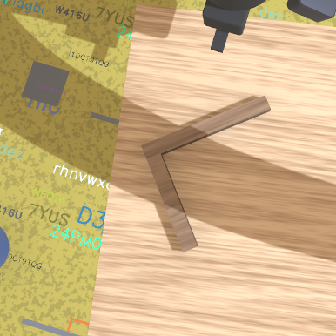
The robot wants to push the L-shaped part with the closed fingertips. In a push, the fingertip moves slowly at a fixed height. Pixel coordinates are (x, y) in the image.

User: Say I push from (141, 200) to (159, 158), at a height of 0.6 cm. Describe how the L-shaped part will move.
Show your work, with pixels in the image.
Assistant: In the image, it goes mostly up.
The center of mass is at (192, 159).
The push's line passes left of the center of mass.
Pushing up, left of the center of mass, turns it clockwise.
Answer: It slides, and turns clockwise by about 10° (seen from above).
